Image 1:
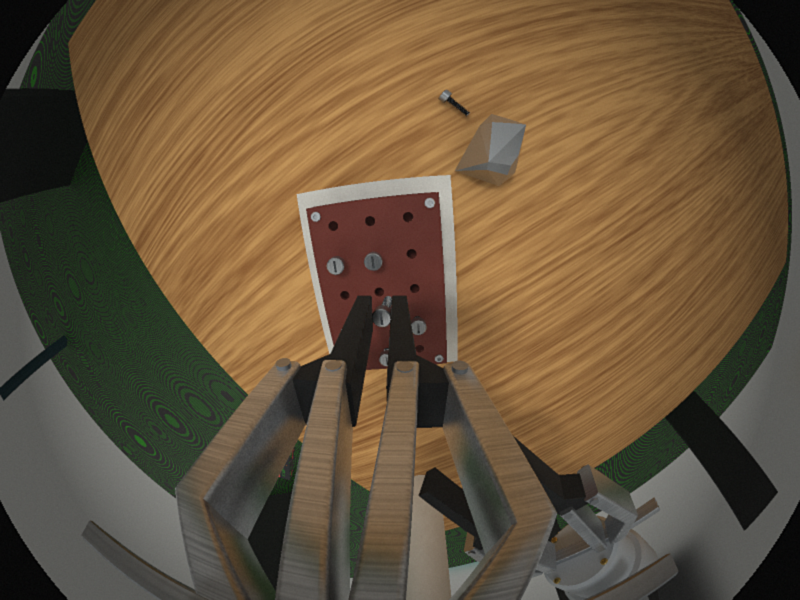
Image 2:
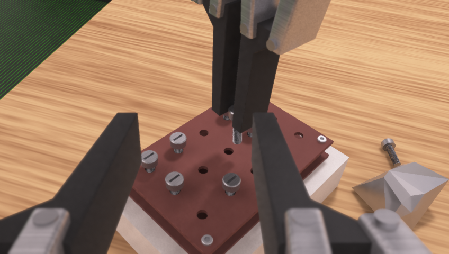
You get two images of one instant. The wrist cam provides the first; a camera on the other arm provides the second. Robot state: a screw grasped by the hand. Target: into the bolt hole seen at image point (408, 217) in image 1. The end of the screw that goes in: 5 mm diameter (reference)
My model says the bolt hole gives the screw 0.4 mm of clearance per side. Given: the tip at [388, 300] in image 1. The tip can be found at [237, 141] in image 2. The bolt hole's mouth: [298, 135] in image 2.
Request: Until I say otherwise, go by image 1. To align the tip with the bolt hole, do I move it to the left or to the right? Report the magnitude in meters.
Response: 0.0106 m right

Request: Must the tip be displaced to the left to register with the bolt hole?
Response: No

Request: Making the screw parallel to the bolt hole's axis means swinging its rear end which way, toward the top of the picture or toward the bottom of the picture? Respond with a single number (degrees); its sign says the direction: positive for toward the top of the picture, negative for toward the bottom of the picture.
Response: 0

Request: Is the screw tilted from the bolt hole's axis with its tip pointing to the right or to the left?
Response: Right

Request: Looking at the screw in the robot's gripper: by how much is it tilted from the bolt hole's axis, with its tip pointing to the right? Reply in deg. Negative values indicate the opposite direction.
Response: 6

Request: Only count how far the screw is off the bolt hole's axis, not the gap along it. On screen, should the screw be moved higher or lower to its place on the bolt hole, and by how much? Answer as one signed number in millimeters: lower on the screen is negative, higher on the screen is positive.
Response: +43.1 mm

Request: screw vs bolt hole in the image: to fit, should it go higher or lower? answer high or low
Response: high
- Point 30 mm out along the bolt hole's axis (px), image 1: [410, 223]
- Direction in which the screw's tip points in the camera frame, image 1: [0.11, -0.38, 0.92]
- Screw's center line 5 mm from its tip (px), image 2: [237, 134]
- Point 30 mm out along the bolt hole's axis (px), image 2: [308, 97]
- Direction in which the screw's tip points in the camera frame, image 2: [0.02, 0.79, 0.61]
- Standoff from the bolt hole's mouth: 0.0125 m
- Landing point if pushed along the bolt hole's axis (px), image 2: [235, 156]
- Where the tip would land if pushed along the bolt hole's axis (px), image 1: [389, 291]
